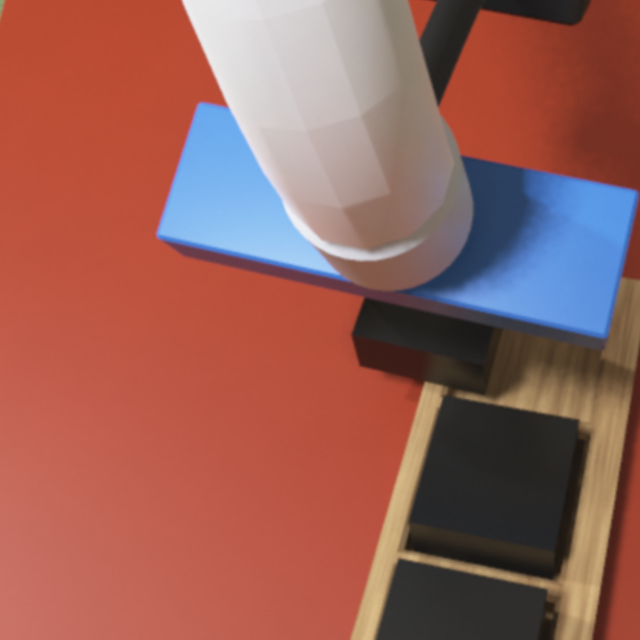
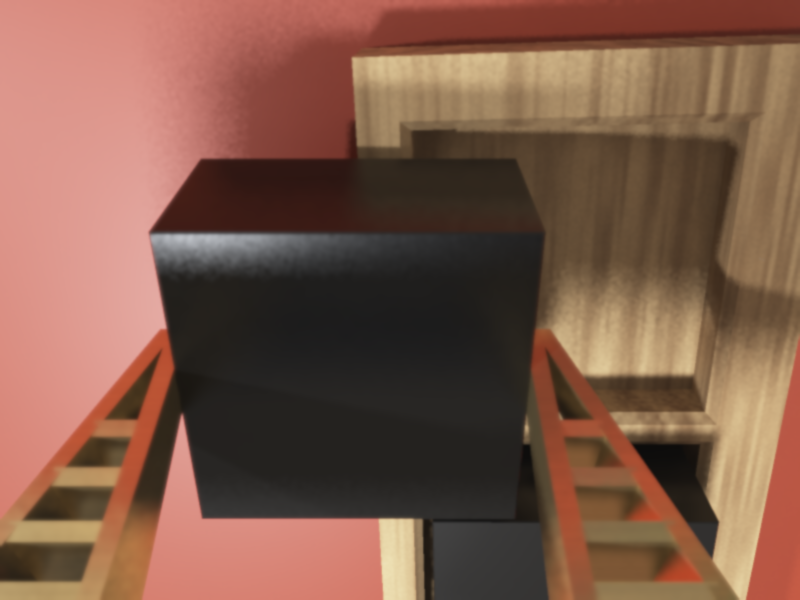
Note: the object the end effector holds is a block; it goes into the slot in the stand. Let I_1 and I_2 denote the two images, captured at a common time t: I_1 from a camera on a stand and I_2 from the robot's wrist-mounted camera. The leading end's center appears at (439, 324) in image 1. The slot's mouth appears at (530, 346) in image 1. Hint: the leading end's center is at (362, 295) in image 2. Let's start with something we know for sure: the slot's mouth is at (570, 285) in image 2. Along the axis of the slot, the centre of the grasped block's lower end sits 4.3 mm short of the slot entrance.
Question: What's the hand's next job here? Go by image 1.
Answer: Swing the block's back end 6° away from the camera, pivoting on its leading end. Twist it 2° counterclockwise, as seen from its back end. Shift the block 39.4 mm right and 10.9 mm towards the camera. Then slide it straight in.
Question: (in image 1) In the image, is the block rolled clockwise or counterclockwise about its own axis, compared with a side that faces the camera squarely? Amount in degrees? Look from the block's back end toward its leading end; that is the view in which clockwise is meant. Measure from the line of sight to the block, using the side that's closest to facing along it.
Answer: clockwise, 21°
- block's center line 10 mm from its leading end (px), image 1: (438, 314)
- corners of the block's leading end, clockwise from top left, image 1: (396, 258), (515, 284), (484, 396), (359, 366)
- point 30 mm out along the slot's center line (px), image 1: (530, 307)
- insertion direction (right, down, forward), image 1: [0.04, 0.58, 0.81]
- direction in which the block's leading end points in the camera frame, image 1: [0.02, 0.49, 0.87]
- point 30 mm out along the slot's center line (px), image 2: (600, 356)
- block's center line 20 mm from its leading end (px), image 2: (357, 351)
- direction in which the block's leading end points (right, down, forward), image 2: [0.00, -0.50, 0.87]
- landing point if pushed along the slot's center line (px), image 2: (364, 286)
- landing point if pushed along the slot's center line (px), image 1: (439, 330)
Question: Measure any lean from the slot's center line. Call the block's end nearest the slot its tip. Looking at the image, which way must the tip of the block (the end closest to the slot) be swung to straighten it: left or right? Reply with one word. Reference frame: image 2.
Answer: right
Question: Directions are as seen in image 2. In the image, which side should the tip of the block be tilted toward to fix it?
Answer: Right
